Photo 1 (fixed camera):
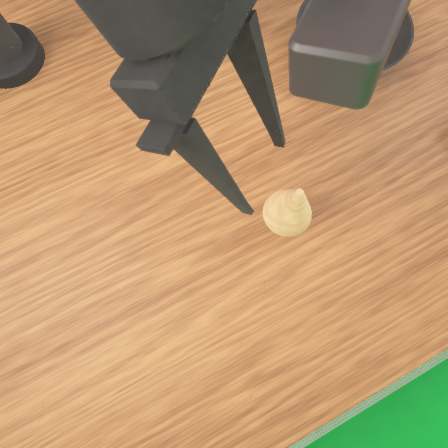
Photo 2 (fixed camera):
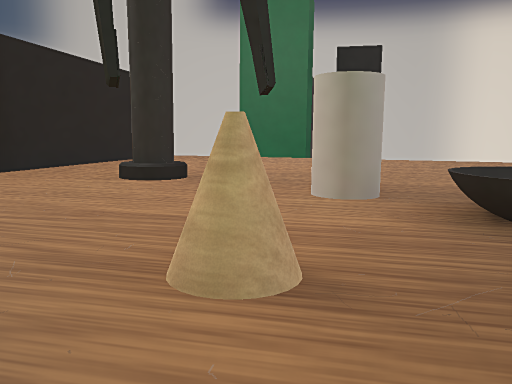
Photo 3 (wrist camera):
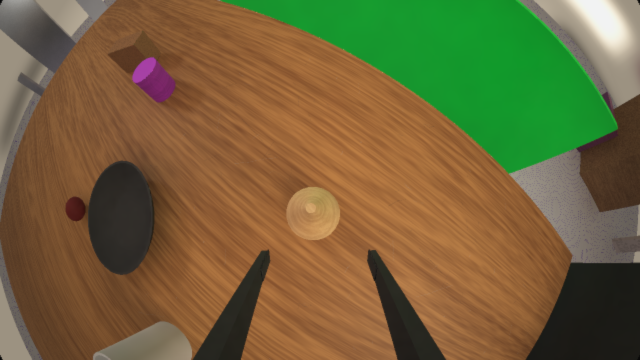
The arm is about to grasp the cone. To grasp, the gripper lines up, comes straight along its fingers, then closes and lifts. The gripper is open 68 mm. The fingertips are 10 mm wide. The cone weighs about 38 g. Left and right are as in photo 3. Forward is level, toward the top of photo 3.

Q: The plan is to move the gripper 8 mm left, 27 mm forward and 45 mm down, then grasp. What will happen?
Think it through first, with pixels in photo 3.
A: Open fingertips: (272, 219) and (347, 219)
Their height above the table: 34 mm
Way in: clear.
The fingers overlap it by 15 mm from their tips.
Width at the pads: 28 mm
Once gripped, the pads press on it about 25° from head-on.
Weight: about 38 g
Center of mass: (312, 212)
The pads can hold that.
Answer: It's held firmly, and lifts cleanly.

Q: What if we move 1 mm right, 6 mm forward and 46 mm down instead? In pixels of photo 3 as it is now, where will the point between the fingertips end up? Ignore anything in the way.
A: (319, 243)

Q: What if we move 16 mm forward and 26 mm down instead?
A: (318, 232)

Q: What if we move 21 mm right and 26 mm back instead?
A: (349, 292)

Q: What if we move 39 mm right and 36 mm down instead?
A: (364, 250)
